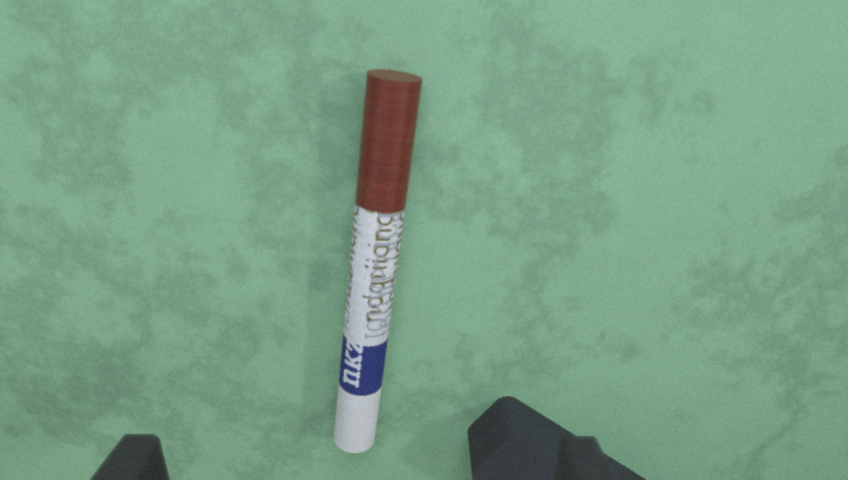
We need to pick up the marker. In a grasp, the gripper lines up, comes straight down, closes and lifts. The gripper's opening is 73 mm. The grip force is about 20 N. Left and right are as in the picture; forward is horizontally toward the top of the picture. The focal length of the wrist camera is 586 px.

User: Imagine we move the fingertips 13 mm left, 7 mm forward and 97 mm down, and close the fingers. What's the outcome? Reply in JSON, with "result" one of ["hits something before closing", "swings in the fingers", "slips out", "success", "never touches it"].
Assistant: {"result": "success"}

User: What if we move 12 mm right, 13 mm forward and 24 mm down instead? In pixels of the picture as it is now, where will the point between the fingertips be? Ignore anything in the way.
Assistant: (425, 347)

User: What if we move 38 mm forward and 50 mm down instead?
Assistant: (373, 194)
